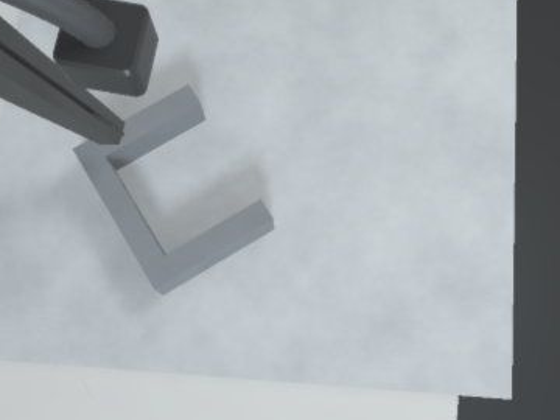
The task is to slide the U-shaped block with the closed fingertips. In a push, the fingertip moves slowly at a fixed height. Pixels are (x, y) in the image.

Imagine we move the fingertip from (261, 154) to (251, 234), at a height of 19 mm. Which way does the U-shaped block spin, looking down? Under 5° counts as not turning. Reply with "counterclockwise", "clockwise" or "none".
clockwise
